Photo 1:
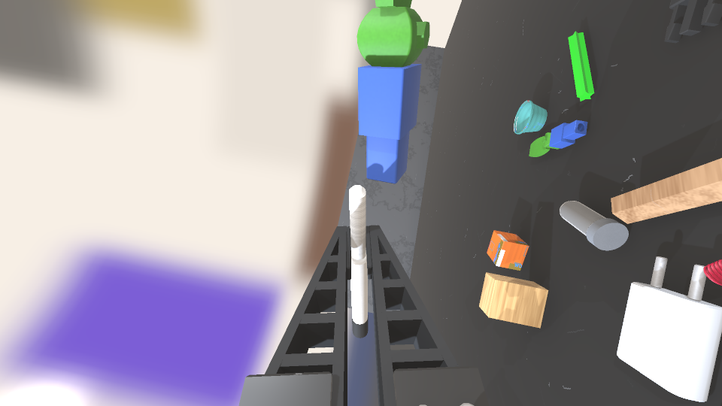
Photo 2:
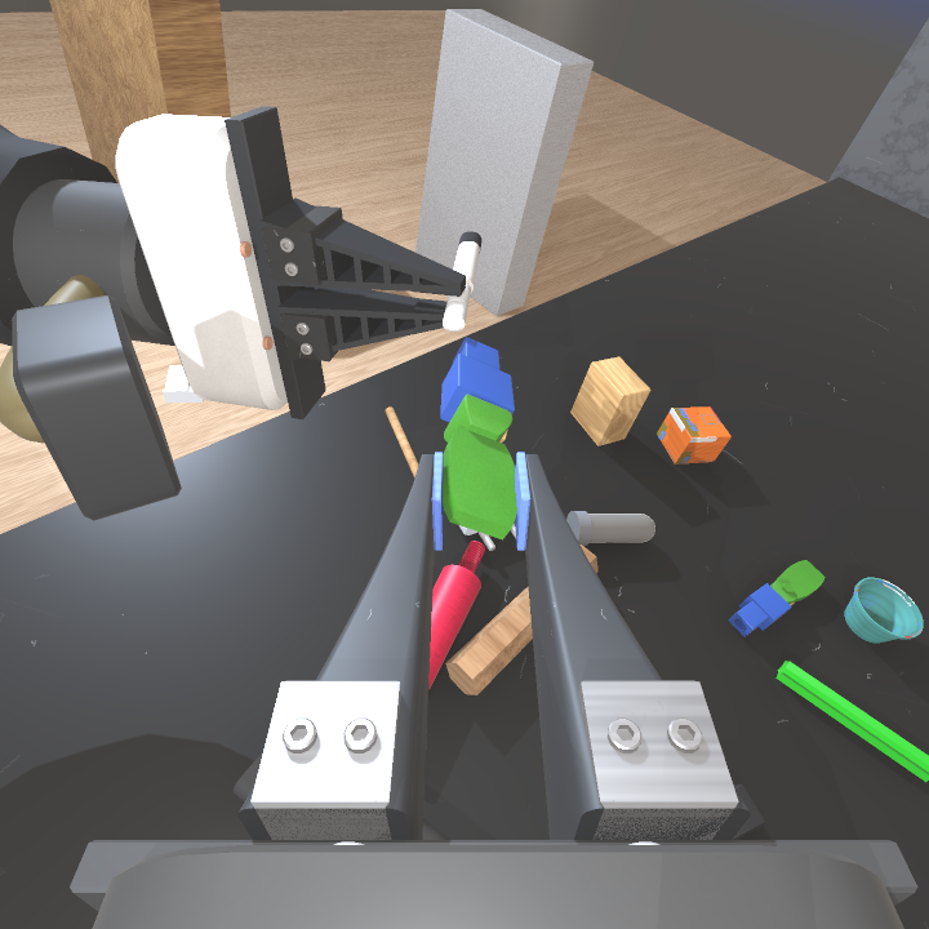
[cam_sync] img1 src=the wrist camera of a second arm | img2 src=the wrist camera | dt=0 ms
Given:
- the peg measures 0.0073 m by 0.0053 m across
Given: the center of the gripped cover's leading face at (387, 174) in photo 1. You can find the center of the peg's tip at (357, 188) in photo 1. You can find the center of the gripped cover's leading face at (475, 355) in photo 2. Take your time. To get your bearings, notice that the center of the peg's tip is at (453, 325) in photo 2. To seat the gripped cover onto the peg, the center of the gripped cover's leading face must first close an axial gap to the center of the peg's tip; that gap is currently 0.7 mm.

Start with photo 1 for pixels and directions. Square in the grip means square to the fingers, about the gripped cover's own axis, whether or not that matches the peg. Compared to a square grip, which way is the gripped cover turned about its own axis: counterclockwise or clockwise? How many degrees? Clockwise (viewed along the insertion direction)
clockwise, 26°

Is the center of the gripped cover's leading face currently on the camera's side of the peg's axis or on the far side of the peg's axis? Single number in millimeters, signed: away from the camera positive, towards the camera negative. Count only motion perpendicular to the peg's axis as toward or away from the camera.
8

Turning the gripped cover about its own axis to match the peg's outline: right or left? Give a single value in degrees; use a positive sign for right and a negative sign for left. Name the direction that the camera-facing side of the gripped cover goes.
26

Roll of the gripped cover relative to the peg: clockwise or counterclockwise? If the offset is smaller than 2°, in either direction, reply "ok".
clockwise

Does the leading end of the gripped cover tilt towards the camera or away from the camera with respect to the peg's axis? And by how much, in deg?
towards, 5°

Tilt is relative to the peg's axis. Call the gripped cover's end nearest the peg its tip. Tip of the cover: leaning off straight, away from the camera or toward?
Toward

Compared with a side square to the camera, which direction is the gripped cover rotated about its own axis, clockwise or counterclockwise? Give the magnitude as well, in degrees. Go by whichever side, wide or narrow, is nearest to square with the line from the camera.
clockwise, 19°

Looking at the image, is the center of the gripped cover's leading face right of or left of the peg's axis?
right

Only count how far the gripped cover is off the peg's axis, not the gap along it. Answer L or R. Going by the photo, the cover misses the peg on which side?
R
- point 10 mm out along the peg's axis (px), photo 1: (356, 159)
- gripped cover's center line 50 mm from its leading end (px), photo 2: (478, 451)
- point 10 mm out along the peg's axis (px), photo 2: (450, 340)
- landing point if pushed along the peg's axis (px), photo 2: (475, 354)
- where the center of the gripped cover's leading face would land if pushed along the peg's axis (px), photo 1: (387, 176)

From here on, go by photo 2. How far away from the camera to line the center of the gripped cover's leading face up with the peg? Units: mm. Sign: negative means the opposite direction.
-9
